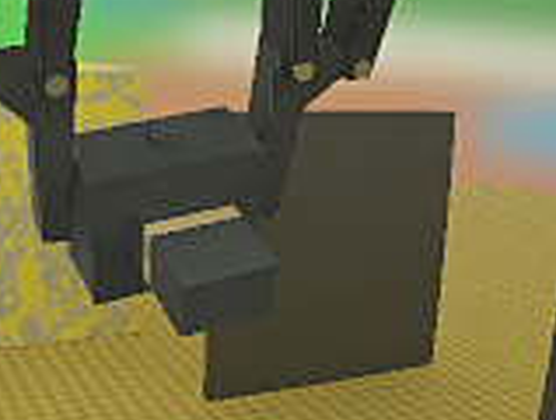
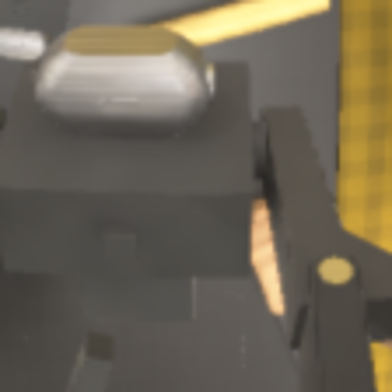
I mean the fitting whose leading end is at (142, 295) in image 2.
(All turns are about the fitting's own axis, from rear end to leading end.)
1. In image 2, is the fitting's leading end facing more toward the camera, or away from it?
away
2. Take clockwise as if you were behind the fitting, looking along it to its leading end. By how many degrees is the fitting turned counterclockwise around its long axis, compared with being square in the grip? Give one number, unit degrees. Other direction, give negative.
-5
